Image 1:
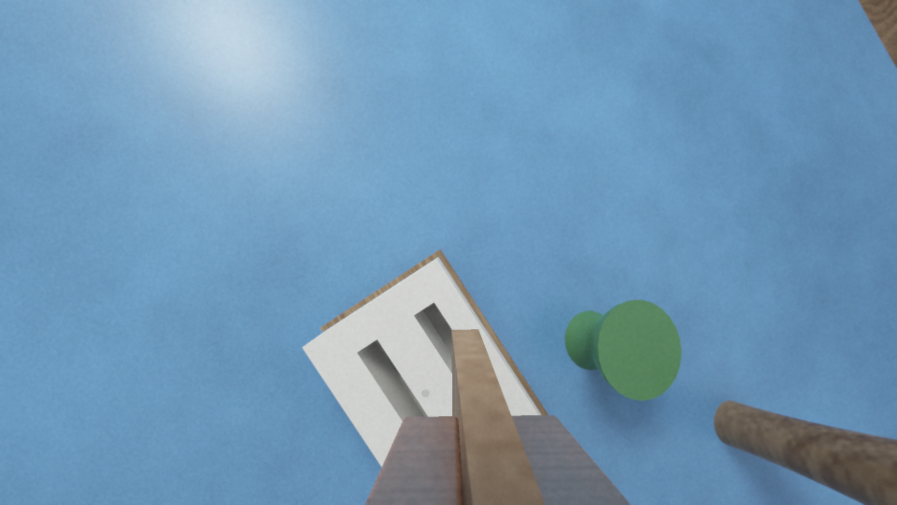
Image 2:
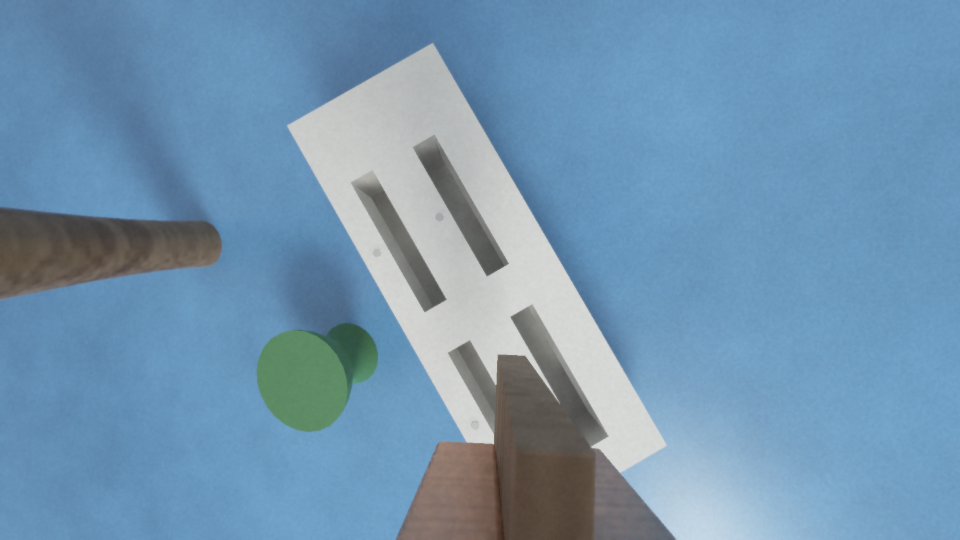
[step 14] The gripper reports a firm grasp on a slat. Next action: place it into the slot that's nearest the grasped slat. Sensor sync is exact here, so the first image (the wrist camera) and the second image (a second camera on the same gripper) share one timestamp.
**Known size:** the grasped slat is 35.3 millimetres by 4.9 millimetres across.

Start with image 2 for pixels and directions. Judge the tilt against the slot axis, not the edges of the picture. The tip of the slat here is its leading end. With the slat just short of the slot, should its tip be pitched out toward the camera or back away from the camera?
Out toward the camera

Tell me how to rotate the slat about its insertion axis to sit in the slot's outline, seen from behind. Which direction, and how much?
Counterclockwise, 33 degrees

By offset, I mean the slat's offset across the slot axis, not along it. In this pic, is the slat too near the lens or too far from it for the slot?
Too near

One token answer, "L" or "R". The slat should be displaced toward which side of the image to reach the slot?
L
